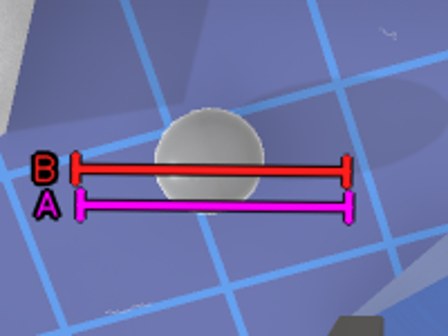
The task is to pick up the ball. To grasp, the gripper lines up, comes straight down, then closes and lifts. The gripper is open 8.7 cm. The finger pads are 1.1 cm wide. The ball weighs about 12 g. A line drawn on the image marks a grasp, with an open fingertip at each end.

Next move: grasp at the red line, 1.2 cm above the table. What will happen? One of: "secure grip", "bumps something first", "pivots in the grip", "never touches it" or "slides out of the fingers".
secure grip
